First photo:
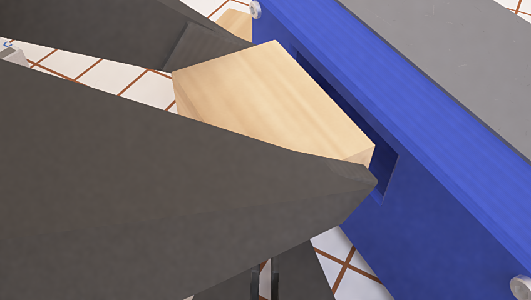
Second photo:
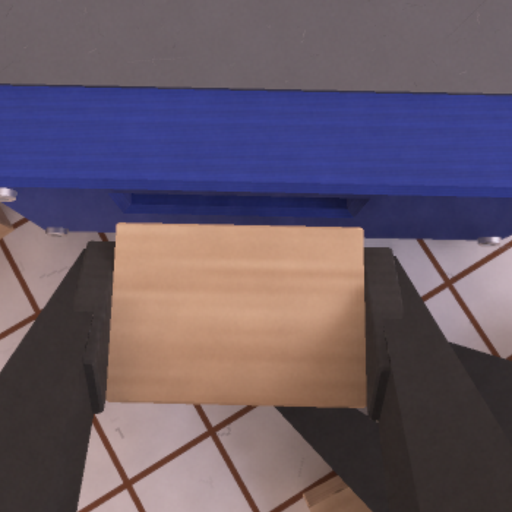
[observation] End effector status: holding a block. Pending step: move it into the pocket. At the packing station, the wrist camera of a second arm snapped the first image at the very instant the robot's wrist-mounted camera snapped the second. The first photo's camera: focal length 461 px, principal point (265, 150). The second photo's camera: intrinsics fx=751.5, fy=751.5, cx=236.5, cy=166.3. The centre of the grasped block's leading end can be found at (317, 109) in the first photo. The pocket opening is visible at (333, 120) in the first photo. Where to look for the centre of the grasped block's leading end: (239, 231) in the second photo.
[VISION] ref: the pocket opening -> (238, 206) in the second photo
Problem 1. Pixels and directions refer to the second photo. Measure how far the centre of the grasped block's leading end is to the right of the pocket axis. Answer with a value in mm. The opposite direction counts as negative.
+0.4
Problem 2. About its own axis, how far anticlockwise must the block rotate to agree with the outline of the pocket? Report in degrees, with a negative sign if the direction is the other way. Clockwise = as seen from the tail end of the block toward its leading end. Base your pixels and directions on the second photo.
0
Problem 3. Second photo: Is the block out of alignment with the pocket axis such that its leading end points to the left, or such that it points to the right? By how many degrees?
0°
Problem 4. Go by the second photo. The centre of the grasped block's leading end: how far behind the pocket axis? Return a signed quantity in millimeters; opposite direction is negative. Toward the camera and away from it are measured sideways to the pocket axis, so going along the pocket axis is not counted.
-8.1
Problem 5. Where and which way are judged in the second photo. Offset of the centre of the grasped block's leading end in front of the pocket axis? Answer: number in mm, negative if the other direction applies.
+8.1
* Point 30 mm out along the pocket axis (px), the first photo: (242, 156)
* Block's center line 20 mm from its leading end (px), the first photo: (253, 133)
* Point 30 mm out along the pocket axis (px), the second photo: (235, 350)
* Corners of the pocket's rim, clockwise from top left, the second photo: (117, 194), (360, 200), (347, 216), (130, 211)
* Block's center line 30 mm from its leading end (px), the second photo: (236, 386)
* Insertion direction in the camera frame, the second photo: [0.02, -0.97, 0.24]
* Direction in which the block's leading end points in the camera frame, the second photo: [0.02, -0.97, 0.25]
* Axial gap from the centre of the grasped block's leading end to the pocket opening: 6.7 mm
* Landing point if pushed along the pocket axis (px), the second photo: (240, 198)
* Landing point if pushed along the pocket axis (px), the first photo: (337, 101)
